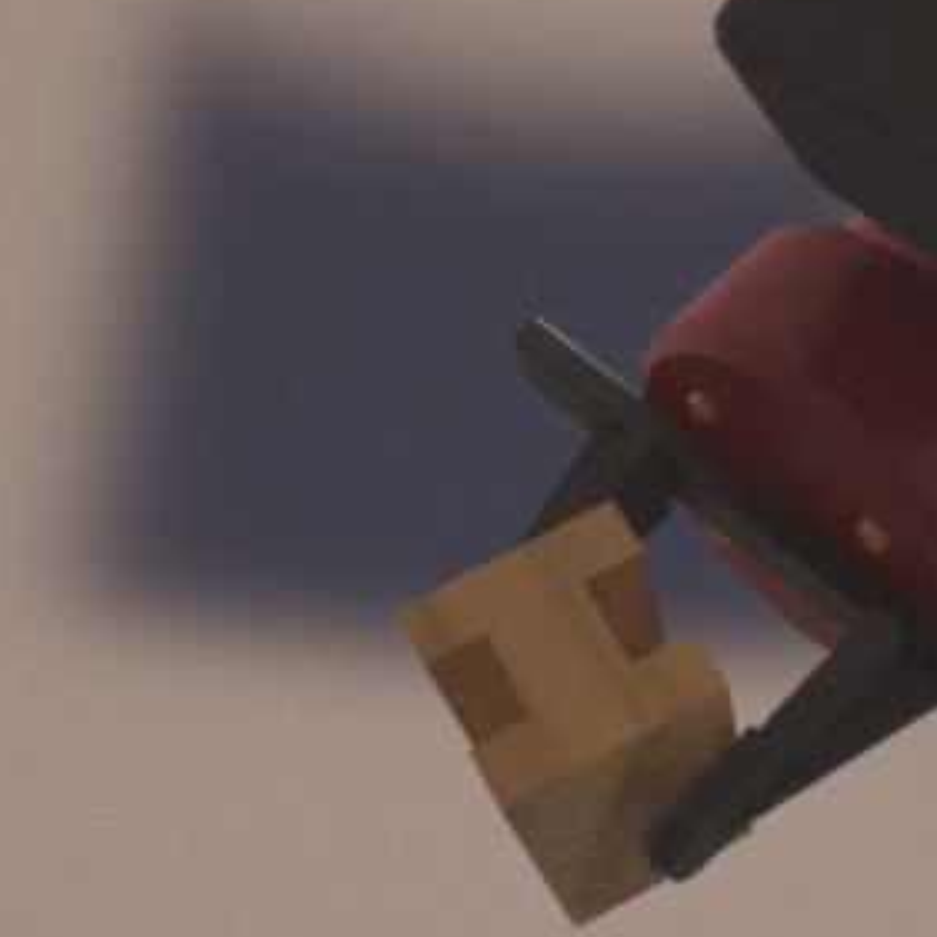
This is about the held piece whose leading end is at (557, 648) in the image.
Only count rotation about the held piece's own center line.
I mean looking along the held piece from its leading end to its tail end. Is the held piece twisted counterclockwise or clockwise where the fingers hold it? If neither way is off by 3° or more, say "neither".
Clockwise
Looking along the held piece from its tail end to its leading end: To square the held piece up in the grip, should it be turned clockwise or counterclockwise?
Clockwise
